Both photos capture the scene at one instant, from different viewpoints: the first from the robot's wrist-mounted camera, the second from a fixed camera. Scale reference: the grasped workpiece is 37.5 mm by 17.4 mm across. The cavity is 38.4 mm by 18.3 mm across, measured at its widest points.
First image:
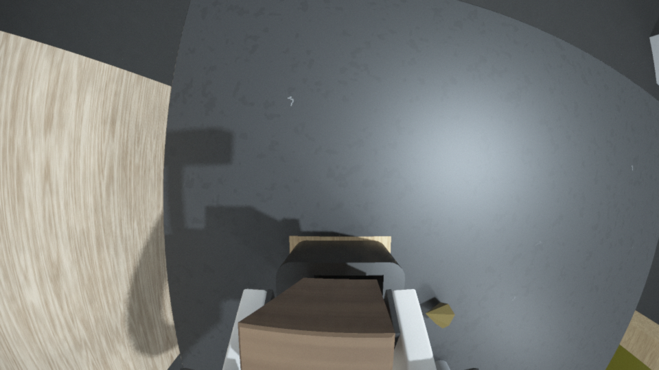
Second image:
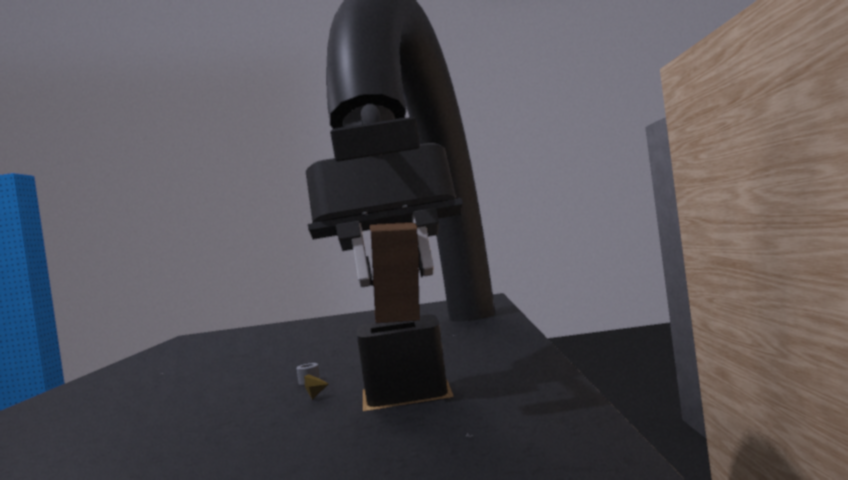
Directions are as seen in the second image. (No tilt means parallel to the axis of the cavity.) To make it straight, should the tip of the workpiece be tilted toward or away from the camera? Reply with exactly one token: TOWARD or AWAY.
TOWARD
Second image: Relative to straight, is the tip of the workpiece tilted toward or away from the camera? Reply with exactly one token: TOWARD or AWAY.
AWAY
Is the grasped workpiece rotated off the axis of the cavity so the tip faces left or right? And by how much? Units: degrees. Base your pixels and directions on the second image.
5° left
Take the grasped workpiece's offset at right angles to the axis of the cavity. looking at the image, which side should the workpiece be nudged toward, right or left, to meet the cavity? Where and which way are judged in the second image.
left
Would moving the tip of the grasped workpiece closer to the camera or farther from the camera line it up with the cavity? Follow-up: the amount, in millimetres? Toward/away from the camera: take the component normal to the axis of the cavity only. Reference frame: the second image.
0.7 mm farther
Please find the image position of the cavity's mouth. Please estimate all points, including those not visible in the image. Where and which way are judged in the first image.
(347, 291)
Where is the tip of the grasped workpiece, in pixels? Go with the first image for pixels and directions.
(339, 295)
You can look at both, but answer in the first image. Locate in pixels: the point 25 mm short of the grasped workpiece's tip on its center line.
(335, 307)
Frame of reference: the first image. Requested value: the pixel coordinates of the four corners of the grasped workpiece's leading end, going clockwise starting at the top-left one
(305, 279), (375, 280), (374, 310), (305, 307)
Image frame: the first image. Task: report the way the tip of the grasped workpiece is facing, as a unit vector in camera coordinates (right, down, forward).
[0.11, 0.18, 0.98]
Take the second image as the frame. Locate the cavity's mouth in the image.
(393, 327)
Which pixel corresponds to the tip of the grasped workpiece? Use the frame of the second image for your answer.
(397, 318)
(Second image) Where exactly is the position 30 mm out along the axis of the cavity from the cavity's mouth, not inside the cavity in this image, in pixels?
(388, 293)
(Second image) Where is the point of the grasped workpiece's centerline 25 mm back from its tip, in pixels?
(396, 290)
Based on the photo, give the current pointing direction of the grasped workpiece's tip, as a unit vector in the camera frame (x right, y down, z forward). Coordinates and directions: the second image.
[0.02, 0.95, 0.30]
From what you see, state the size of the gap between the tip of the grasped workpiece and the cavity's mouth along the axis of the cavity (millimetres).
7.8
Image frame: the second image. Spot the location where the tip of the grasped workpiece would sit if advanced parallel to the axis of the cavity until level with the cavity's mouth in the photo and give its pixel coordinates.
(398, 327)
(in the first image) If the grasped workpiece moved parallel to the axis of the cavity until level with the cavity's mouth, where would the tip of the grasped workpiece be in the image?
(339, 289)
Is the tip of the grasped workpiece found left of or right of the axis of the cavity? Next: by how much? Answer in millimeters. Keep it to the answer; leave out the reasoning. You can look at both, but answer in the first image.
4.5 mm left
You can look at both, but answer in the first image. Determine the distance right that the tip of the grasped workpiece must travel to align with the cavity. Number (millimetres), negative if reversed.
+4.5
